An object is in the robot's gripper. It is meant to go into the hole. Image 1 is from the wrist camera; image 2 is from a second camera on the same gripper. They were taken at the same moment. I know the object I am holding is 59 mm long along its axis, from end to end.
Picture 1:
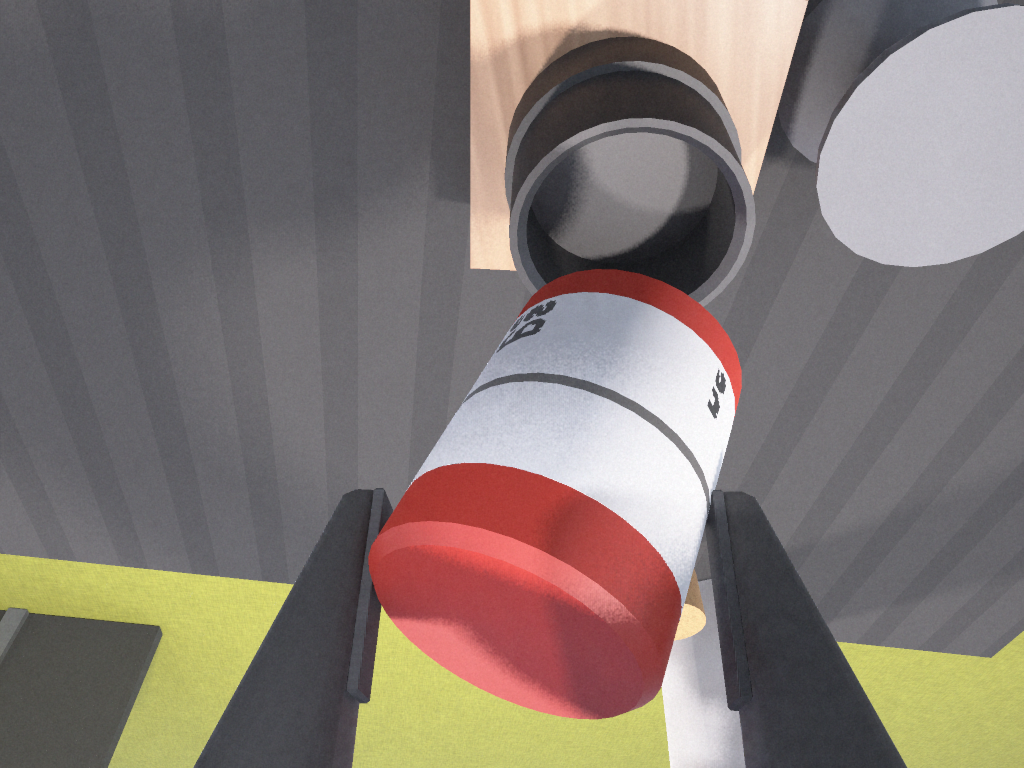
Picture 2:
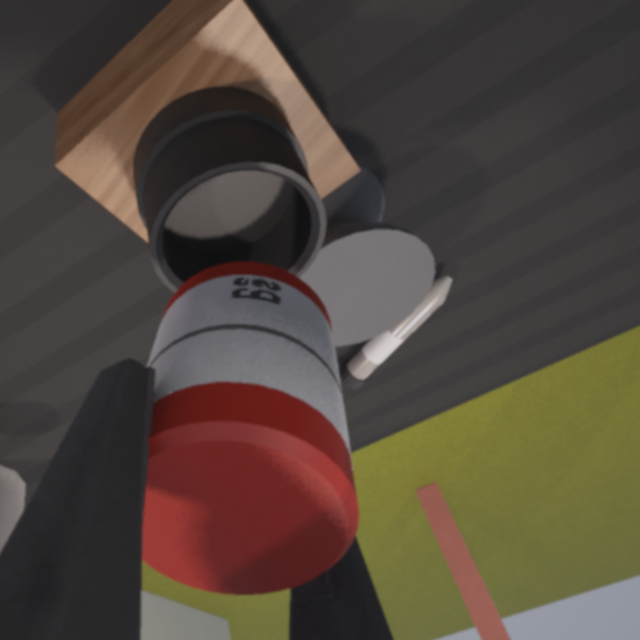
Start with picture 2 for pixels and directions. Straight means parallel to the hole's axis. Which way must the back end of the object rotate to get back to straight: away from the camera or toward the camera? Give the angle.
Away from the camera, 17.8°
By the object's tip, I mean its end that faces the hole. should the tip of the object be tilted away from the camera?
no
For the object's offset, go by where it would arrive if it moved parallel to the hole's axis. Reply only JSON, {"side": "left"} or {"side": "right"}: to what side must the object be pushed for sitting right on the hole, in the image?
{"side": "right"}
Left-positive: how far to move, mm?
-5.3 mm
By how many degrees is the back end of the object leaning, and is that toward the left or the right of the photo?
10.5°, toward the left.
